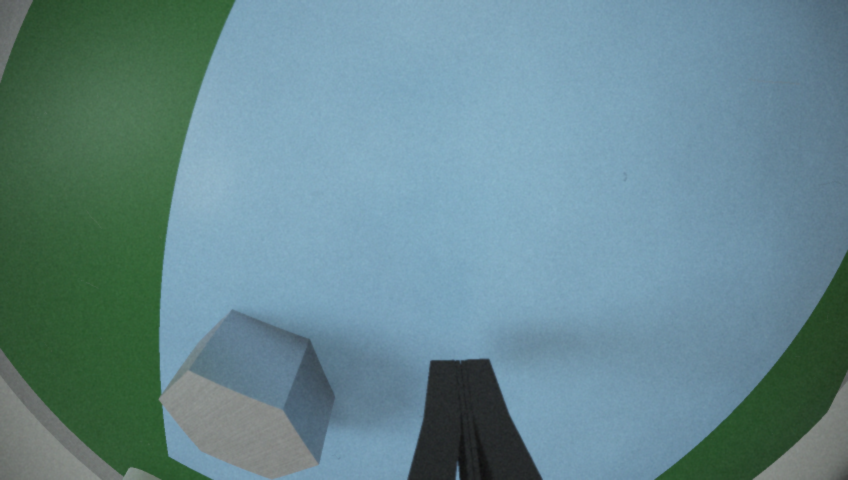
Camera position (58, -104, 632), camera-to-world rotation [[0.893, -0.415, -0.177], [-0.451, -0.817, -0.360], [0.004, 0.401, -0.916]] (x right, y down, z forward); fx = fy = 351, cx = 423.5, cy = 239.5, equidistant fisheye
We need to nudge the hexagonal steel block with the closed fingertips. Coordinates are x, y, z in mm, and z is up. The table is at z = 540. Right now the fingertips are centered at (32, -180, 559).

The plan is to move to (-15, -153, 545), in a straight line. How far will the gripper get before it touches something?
About 39 mm

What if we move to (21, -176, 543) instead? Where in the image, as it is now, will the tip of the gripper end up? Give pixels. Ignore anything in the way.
(419, 351)

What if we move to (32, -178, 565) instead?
(457, 392)

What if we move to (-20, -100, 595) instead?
(78, 307)

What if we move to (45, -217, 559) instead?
(529, 427)

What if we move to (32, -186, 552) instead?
(464, 380)

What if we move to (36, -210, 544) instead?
(496, 395)
